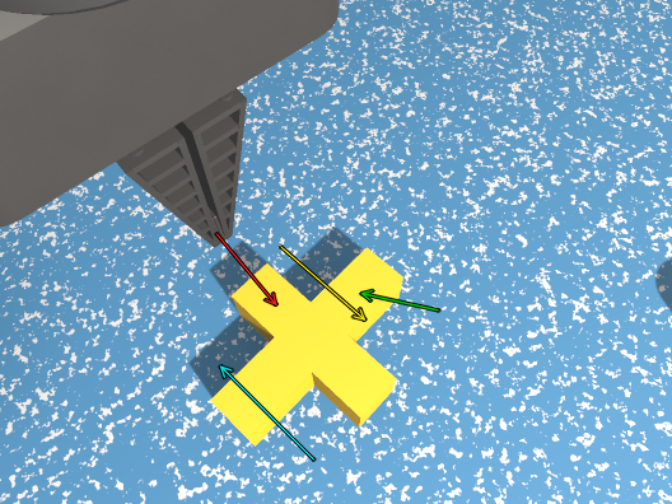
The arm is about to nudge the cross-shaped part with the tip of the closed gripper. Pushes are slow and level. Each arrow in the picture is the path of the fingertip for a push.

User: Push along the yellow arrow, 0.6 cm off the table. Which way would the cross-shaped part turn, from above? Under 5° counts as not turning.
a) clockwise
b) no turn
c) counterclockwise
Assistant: a
